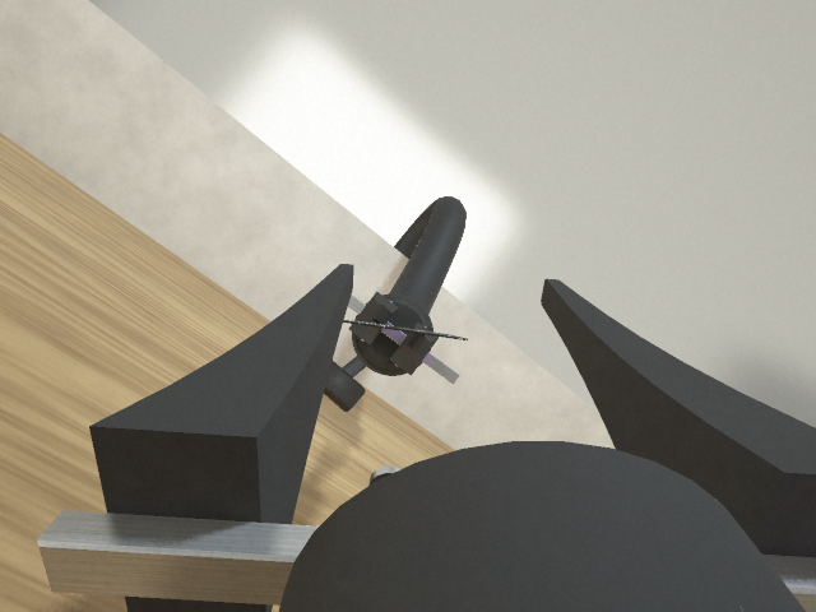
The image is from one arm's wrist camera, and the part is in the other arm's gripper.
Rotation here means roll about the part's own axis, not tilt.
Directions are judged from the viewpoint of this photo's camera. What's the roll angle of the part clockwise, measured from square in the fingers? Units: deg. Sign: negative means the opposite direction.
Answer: -28
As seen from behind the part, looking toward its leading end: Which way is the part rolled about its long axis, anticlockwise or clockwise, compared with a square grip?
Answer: clockwise
